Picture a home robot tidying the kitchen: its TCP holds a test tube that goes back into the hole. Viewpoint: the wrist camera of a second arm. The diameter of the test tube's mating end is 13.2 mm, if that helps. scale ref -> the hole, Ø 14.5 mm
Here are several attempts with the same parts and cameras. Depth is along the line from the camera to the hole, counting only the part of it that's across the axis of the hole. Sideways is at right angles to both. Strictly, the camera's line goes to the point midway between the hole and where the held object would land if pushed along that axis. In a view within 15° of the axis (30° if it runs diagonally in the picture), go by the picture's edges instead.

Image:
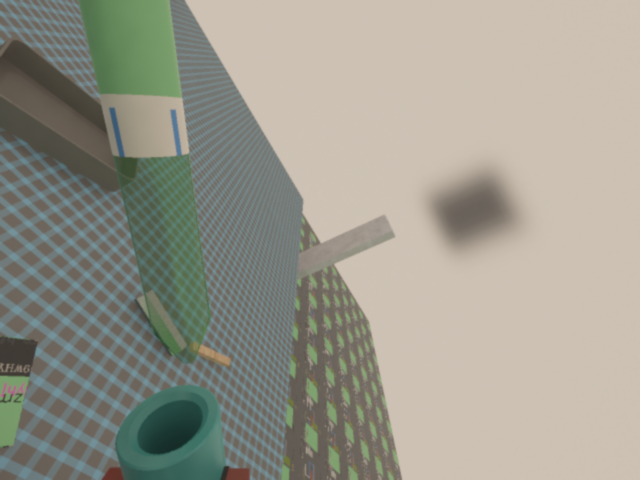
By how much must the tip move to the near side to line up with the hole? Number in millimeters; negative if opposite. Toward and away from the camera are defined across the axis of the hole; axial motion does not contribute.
+6.9

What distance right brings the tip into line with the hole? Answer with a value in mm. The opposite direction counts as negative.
-6.3

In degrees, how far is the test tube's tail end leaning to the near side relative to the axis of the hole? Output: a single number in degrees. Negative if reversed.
+2
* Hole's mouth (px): (170, 420)

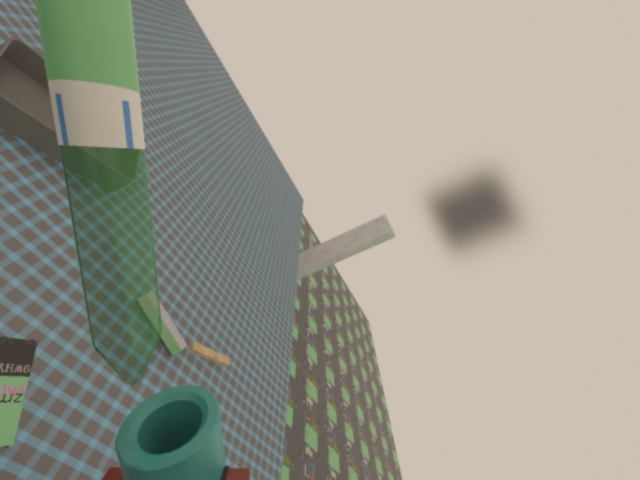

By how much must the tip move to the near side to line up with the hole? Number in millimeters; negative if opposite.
+4.6

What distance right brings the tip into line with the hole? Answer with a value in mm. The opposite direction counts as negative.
+5.3

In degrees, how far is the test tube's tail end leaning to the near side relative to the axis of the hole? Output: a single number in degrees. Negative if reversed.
-3
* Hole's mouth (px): (170, 420)

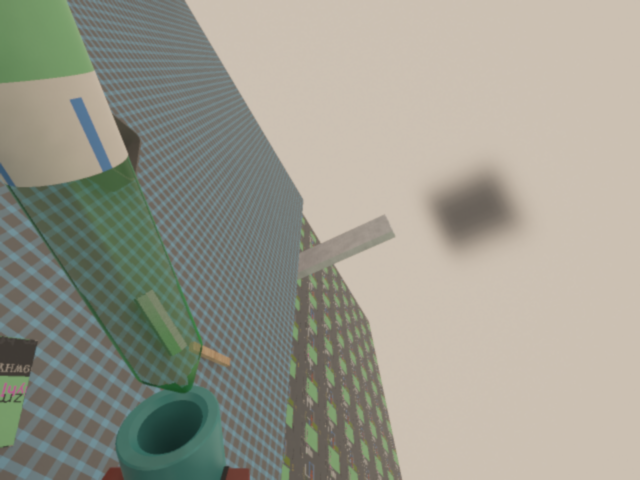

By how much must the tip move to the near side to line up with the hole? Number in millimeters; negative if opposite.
-4.3

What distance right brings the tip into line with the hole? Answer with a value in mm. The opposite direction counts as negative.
-4.3

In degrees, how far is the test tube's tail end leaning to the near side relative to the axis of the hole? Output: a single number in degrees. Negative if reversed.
+12
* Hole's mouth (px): (170, 420)

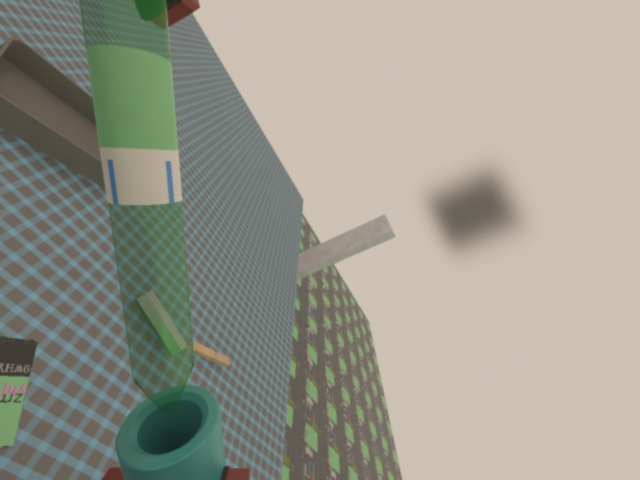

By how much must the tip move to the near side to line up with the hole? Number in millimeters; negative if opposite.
+2.4

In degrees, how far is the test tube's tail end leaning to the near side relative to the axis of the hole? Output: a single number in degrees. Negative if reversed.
-4
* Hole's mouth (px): (170, 420)

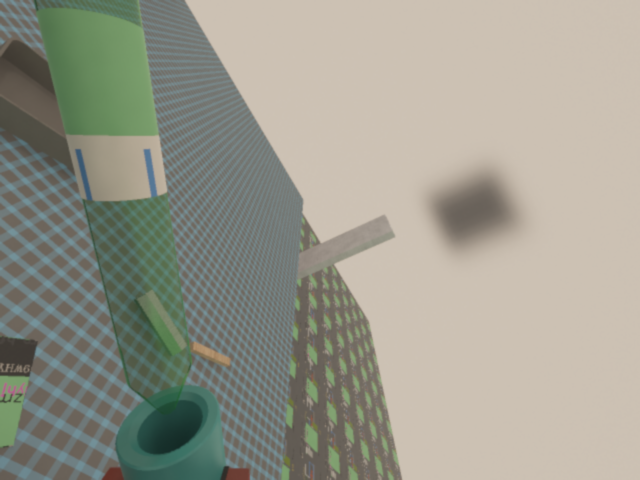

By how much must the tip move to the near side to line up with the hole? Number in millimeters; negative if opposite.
0.0

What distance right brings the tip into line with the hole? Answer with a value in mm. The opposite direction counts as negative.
0.0

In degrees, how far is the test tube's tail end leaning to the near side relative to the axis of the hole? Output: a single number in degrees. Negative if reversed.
0
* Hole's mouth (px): (170, 420)

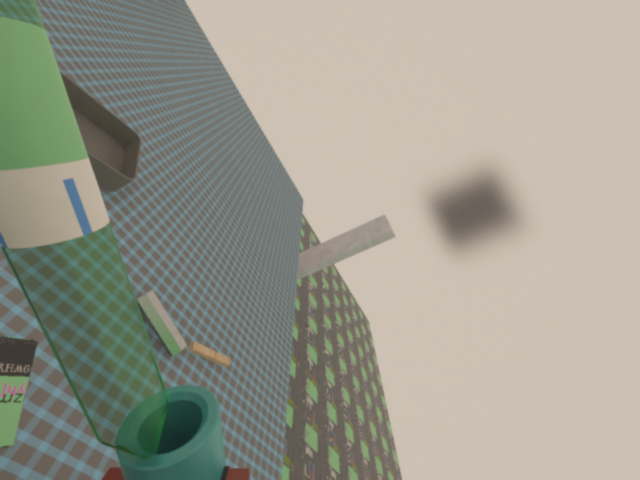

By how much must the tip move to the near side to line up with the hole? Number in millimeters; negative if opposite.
-5.8

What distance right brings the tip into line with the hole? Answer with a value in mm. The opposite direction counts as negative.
+5.2

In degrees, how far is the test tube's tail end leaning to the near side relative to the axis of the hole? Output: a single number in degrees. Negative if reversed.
0
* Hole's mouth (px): (170, 420)
